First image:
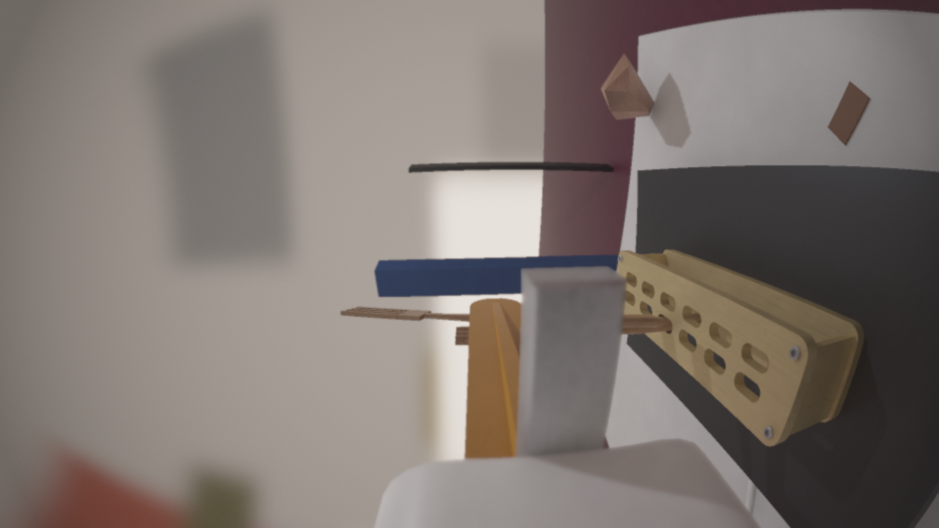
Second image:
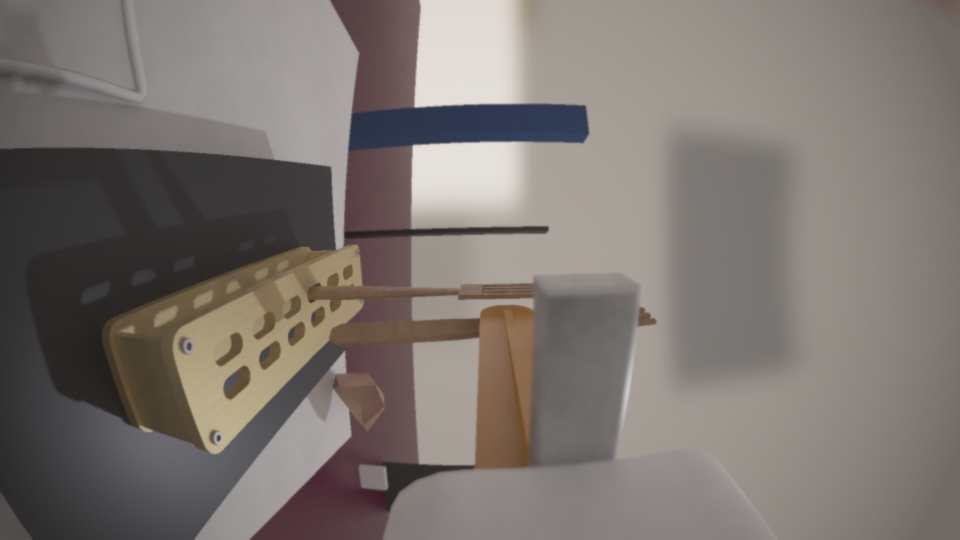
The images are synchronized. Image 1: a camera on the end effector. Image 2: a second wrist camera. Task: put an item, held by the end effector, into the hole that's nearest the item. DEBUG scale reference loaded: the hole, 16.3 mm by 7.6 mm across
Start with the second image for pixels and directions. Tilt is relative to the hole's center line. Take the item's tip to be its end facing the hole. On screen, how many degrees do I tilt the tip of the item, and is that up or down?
3°, up
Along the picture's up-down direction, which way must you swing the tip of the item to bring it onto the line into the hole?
Upward
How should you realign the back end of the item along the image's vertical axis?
Tilt it down
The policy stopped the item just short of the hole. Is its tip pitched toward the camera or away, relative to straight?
Its tip is pitched toward the camera.
